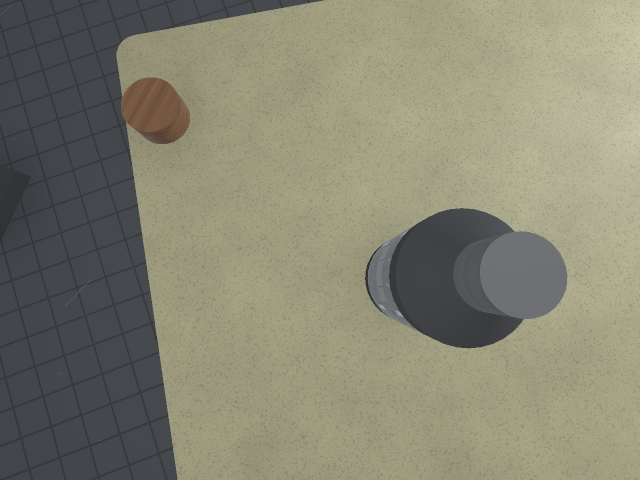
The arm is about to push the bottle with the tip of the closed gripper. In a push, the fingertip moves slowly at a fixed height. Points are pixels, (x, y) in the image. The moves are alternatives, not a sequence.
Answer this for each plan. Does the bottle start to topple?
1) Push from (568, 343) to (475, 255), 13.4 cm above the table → Yes
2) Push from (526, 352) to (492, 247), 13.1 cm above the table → Yes
